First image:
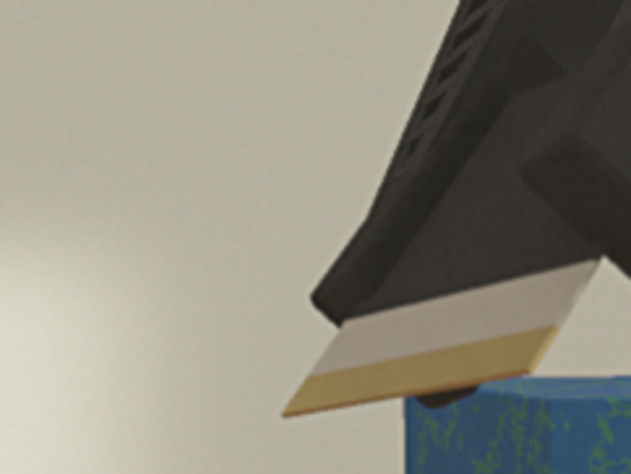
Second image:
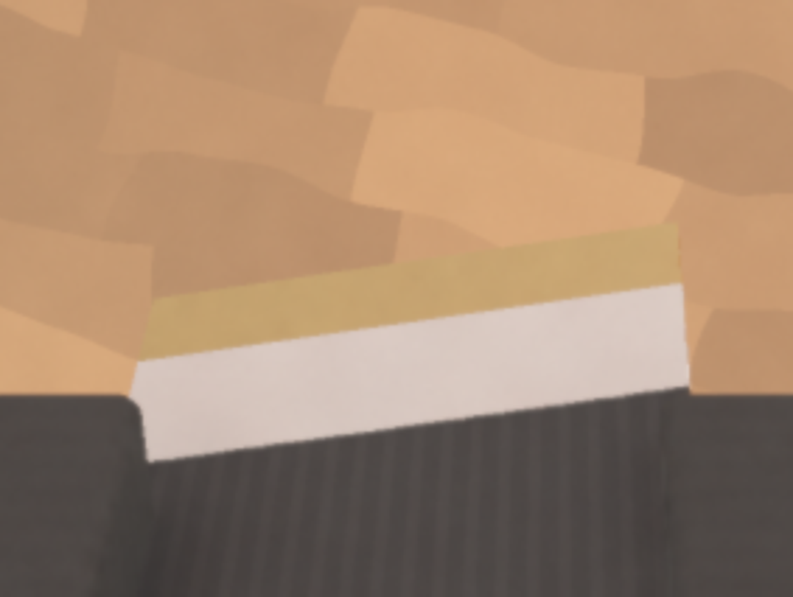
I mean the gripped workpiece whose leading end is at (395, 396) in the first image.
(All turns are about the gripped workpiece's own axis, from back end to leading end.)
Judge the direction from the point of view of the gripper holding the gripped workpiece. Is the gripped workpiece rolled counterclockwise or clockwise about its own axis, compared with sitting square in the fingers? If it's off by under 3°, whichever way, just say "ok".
Counterclockwise
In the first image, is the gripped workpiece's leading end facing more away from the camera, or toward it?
Toward
